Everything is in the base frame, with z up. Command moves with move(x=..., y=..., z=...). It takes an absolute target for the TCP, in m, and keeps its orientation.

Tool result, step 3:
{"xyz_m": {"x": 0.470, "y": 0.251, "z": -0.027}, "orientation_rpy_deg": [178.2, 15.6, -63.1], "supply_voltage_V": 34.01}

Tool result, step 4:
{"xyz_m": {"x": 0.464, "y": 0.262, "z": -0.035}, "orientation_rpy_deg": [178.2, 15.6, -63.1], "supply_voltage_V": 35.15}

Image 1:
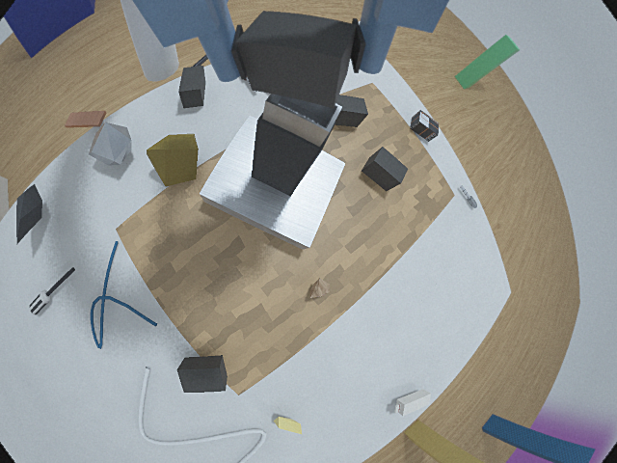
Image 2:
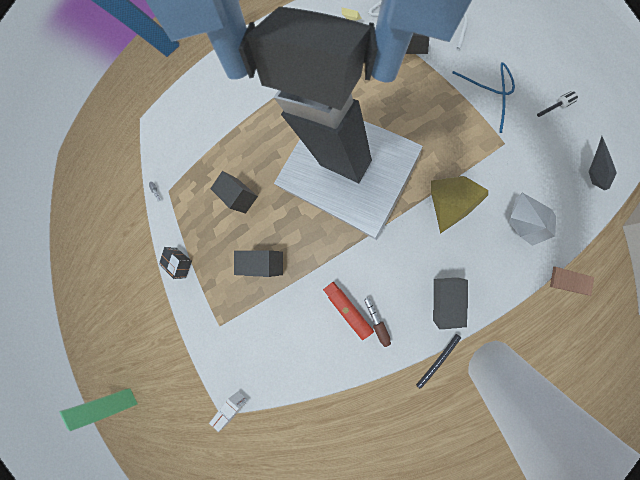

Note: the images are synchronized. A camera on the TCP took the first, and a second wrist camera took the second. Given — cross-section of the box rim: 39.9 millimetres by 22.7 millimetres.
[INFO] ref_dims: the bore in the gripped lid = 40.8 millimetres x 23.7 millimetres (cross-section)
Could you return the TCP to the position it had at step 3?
move(x=0.470, y=0.251, z=-0.027)

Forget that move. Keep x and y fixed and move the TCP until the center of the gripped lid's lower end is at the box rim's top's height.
move(x=0.464, y=0.262, z=-0.049)
